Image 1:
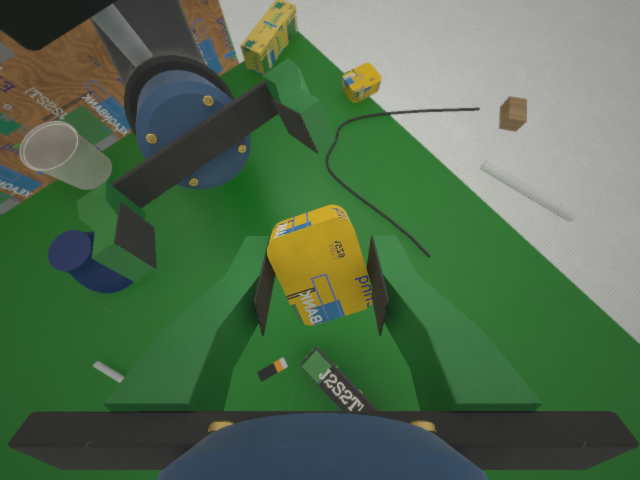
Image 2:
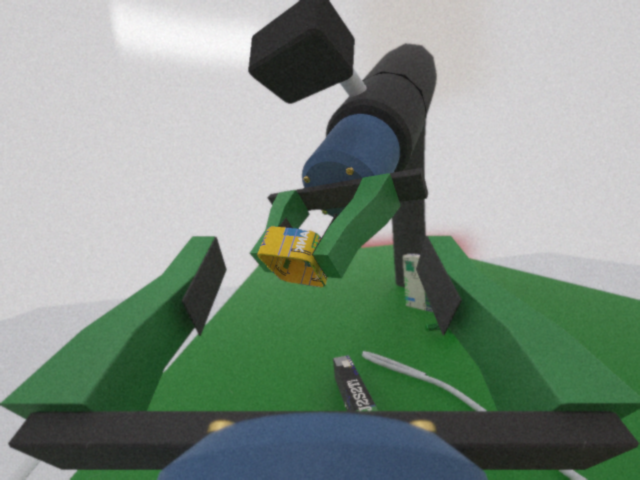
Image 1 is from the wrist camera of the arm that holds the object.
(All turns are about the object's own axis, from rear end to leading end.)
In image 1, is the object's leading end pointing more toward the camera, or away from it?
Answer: Away
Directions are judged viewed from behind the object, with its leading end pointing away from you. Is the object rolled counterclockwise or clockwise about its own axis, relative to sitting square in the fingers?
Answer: Counterclockwise
